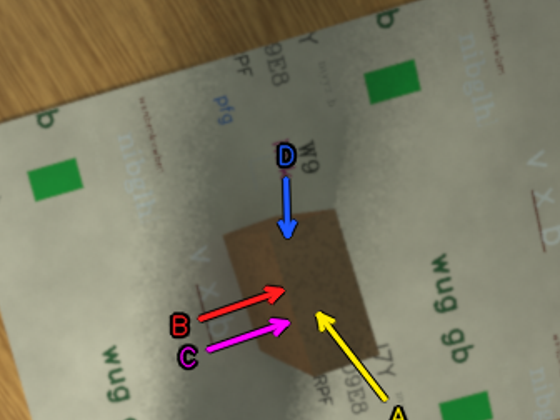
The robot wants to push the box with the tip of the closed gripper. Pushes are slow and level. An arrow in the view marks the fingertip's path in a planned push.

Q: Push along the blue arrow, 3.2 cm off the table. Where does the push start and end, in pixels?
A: From [286, 179] to [287, 235]

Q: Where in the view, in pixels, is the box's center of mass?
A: [292, 288]

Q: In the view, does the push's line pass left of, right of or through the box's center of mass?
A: Through it

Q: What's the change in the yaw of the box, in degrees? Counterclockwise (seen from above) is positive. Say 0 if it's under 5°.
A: 0
